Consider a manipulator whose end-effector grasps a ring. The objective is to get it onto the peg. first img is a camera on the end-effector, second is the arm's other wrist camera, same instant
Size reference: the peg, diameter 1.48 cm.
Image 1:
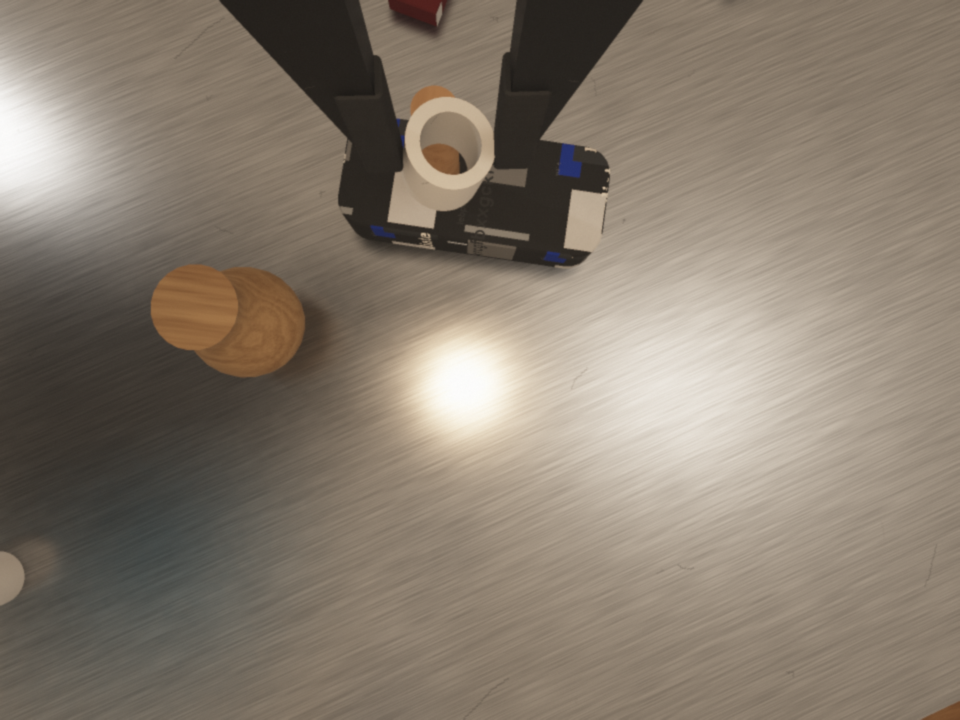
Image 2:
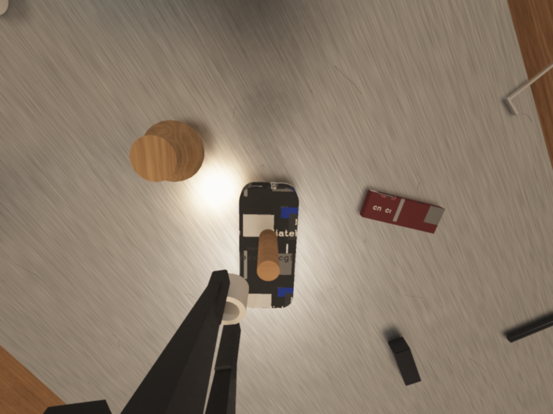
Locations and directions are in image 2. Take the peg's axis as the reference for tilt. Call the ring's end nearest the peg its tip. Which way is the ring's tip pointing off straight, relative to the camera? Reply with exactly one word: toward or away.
toward
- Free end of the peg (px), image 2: (268, 271)
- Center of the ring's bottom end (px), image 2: (230, 287)
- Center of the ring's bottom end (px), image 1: (441, 171)

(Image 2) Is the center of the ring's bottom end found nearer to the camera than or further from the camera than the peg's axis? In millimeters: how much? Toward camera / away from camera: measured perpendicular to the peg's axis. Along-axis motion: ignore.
Further, 8.0 mm

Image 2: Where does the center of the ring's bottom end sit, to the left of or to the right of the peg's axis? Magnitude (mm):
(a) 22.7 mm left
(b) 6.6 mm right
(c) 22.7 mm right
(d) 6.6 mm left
a

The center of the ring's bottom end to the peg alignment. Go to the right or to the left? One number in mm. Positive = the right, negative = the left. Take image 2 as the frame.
22.7
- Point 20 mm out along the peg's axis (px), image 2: (268, 289)
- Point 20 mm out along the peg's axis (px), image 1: (429, 66)
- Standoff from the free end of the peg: 9.6 mm
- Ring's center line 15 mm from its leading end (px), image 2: (226, 306)
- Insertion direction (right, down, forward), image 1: [-0.01, 0.04, 1.00]
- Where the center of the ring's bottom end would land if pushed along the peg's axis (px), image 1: (442, 184)
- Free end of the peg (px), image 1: (434, 108)
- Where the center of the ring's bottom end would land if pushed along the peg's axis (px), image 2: (232, 278)
